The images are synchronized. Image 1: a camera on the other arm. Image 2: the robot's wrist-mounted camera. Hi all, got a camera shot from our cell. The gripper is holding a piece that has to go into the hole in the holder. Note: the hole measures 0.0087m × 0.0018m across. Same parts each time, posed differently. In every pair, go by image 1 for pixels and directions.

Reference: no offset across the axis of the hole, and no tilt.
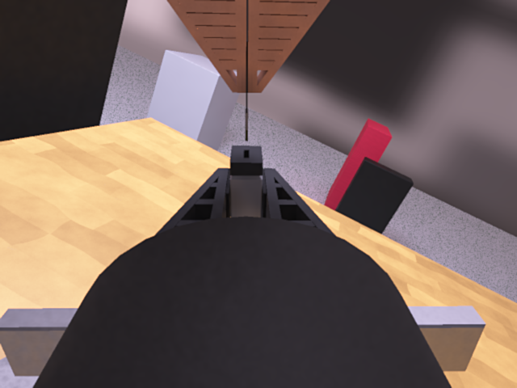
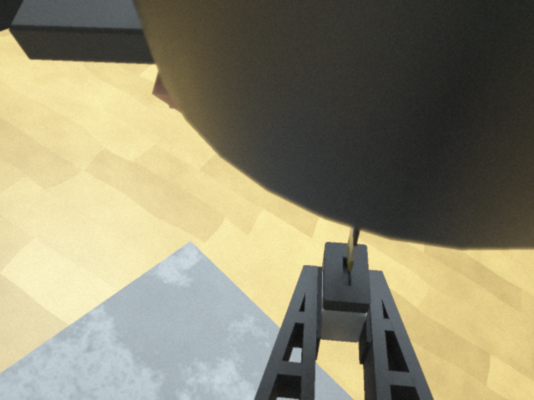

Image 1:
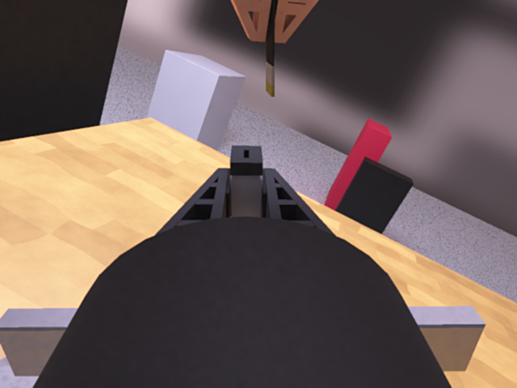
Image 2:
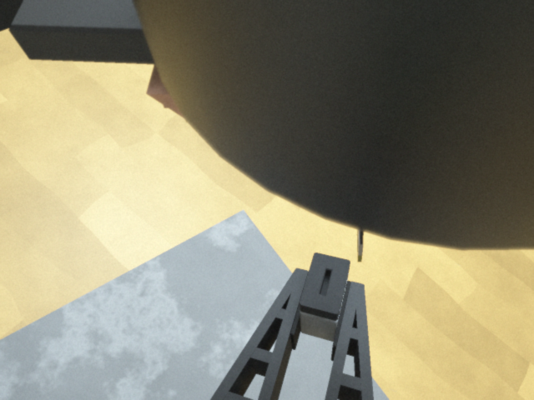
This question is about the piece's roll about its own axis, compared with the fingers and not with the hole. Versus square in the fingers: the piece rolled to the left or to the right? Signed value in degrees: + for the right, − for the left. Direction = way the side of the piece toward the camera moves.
0.6

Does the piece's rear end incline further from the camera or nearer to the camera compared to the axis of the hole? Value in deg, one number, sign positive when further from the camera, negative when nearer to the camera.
-6.5

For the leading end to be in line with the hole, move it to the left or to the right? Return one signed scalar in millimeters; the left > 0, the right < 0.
8.0

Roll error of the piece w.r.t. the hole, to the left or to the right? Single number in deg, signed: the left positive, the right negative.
-12.2

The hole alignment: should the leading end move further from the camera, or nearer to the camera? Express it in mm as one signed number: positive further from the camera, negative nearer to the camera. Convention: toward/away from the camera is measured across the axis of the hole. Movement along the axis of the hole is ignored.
-0.7

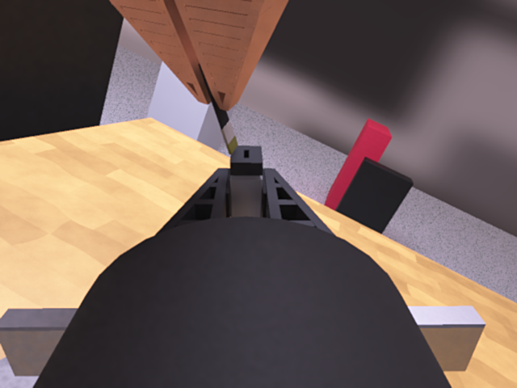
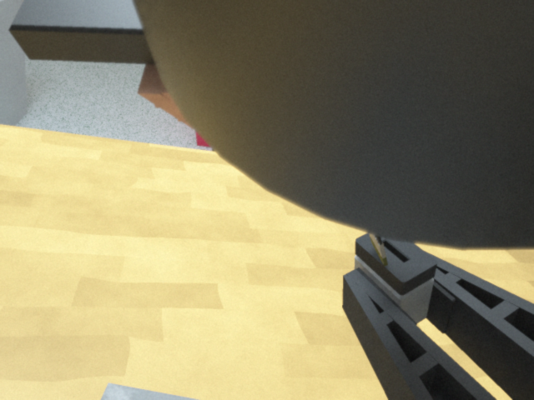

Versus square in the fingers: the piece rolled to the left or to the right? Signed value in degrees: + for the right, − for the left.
21.0

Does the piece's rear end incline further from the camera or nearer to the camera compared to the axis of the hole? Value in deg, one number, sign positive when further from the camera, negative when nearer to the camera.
-3.4

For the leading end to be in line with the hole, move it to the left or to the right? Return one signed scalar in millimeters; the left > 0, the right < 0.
-4.7

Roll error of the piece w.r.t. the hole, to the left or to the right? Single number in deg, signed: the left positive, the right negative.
17.3

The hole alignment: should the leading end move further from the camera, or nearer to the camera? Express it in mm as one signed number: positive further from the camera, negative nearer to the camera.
-0.6
